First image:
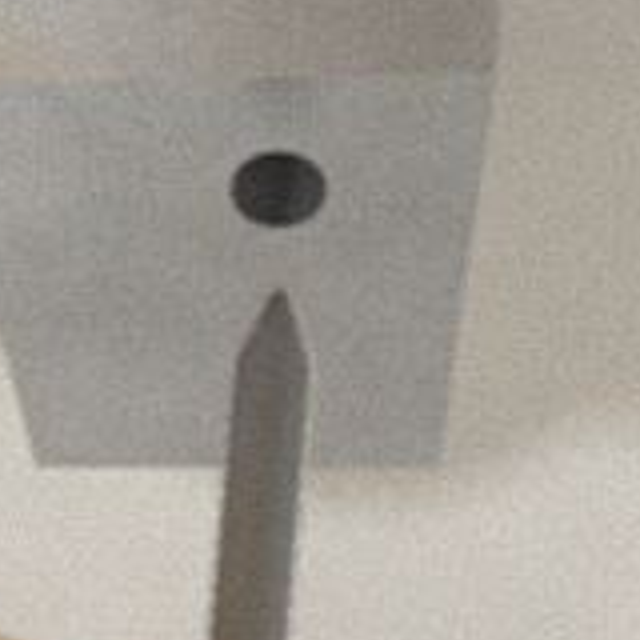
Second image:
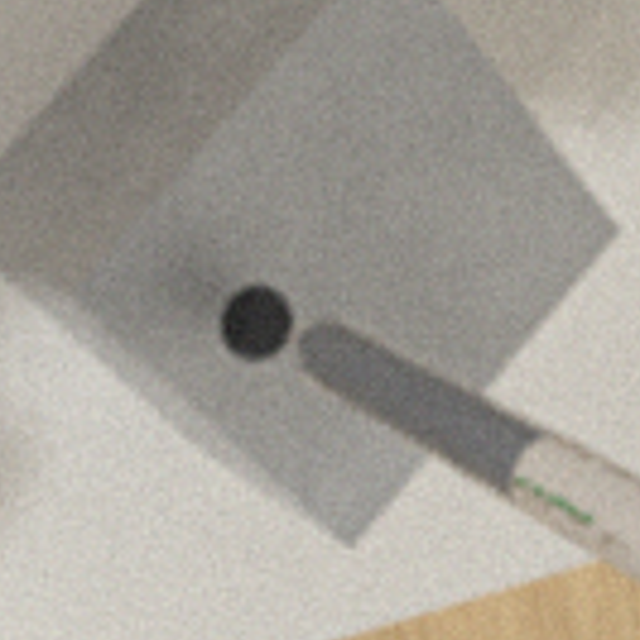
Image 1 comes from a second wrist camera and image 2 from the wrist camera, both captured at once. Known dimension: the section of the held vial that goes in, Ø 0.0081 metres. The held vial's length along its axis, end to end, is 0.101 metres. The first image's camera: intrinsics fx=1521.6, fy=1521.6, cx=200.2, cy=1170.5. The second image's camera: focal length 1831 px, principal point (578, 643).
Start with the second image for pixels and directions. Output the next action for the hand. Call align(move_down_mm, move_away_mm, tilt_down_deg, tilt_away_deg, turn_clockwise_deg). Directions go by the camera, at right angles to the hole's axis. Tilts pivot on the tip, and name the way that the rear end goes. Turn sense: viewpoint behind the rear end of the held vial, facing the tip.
align(0.9, 0.2, -2, -2, 0)
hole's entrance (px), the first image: (278, 190)
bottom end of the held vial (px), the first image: (279, 290)
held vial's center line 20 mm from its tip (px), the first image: (261, 484)
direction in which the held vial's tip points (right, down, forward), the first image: [0.09, -0.98, 0.17]
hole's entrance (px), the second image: (256, 323)
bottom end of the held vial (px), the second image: (296, 334)
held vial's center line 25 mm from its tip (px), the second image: (410, 398)
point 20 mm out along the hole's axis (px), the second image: (336, 363)
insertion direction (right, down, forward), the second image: [-0.56, -0.35, 0.75]
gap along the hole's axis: 10 mm
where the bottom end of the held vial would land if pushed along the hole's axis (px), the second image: (258, 316)
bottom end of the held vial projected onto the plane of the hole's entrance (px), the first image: (282, 197)
